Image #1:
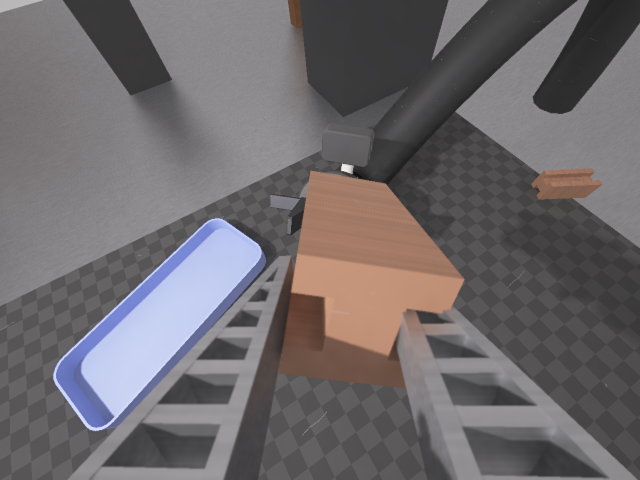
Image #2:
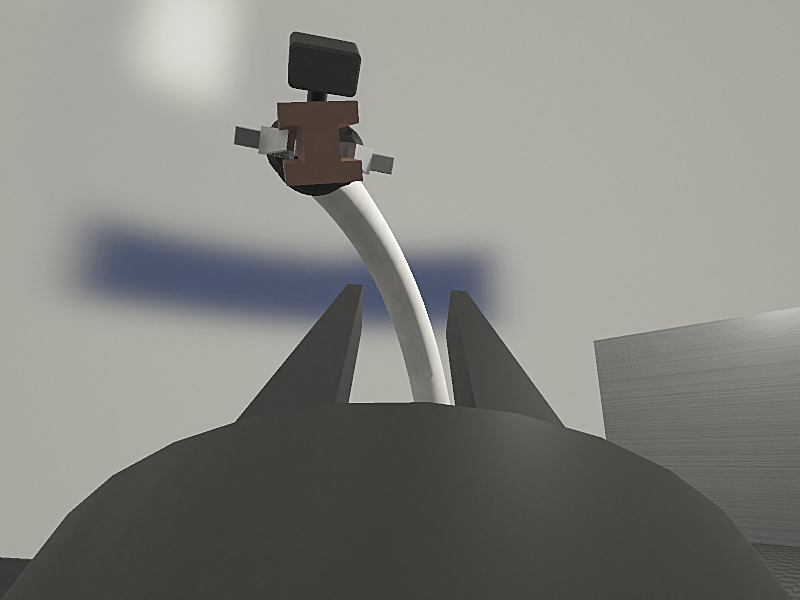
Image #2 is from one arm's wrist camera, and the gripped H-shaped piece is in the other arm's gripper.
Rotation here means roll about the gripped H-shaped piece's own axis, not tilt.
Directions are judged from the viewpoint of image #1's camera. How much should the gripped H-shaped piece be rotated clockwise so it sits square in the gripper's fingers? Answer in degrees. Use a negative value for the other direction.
-14

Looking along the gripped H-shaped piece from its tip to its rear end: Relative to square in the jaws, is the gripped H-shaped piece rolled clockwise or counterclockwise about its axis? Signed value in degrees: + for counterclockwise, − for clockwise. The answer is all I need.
14
